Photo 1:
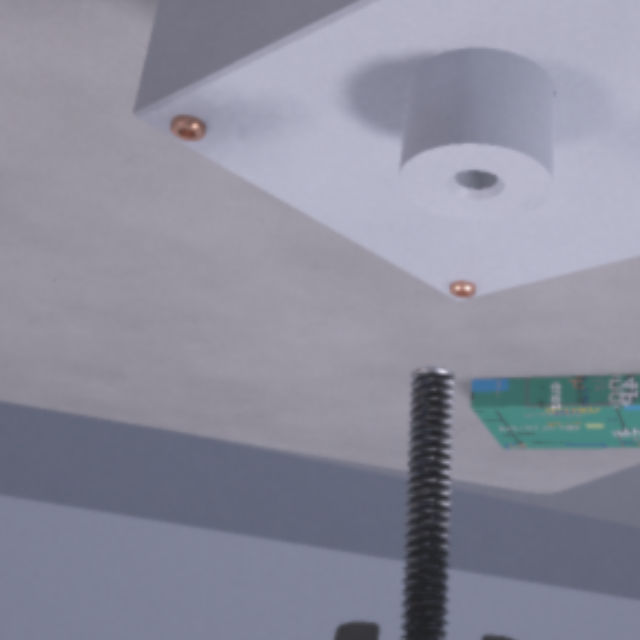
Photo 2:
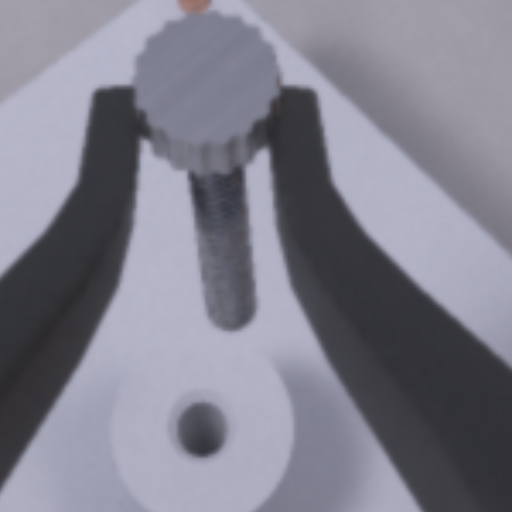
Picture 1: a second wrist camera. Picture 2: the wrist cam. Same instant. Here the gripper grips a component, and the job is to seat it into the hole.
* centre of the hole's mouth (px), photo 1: (475, 185)
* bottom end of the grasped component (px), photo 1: (433, 373)
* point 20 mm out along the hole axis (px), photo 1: (466, 338)
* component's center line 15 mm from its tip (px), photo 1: (428, 509)
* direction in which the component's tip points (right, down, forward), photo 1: [0.03, -0.90, 0.43]
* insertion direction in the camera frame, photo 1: [0.06, -0.90, 0.43]
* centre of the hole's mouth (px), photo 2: (202, 425)
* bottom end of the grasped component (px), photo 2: (231, 306)
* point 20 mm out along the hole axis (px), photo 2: (195, 329)
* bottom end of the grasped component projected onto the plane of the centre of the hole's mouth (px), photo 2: (236, 425)
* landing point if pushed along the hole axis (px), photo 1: (446, 182)
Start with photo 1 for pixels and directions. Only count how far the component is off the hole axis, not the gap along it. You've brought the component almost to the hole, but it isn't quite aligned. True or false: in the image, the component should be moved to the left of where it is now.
False
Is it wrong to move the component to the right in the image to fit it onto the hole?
No
